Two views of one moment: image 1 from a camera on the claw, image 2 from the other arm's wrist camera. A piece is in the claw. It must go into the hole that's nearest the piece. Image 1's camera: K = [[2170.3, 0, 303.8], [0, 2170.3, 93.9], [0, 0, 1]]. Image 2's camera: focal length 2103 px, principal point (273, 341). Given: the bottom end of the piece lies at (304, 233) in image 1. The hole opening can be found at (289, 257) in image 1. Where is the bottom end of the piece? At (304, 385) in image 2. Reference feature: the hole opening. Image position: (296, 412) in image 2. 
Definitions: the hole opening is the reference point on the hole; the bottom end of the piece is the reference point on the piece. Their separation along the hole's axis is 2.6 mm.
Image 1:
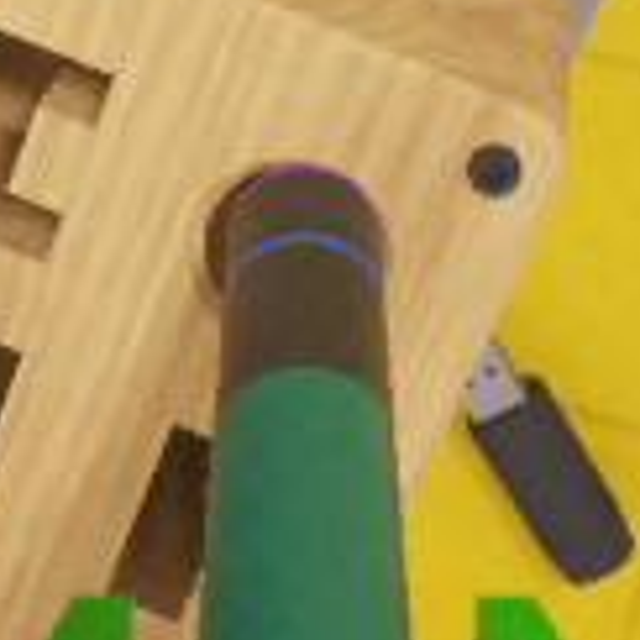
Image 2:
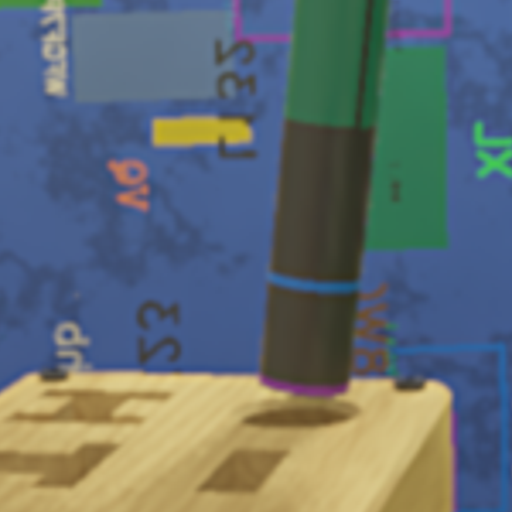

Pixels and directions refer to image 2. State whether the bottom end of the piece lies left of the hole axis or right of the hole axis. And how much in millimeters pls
Right, 1.1 mm
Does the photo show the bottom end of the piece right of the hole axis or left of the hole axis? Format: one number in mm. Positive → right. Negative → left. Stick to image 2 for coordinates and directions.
1.1
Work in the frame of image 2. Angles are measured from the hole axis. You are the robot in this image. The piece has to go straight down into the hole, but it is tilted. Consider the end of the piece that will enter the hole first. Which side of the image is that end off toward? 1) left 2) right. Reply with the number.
1
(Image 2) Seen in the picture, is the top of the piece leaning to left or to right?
right
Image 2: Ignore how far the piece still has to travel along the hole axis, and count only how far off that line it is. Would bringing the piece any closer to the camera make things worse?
No
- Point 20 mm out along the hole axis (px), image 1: (254, 366)
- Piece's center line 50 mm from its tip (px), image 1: (304, 575)
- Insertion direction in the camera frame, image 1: [0.12, -0.33, 0.93]
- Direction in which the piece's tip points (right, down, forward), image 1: [0.00, -0.35, 0.94]
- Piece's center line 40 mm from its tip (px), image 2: (334, 81)
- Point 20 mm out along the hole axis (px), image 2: (292, 260)
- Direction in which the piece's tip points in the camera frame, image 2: [-0.09, 0.97, 0.20]
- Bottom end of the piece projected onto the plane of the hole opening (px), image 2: (304, 405)
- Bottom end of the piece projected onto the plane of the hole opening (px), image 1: (308, 221)
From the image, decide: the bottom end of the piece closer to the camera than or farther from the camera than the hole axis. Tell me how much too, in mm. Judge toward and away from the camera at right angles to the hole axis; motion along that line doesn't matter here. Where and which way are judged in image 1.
Closer, 3.6 mm
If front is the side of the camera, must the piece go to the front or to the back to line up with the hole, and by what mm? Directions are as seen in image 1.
To the back, 3.6 mm.
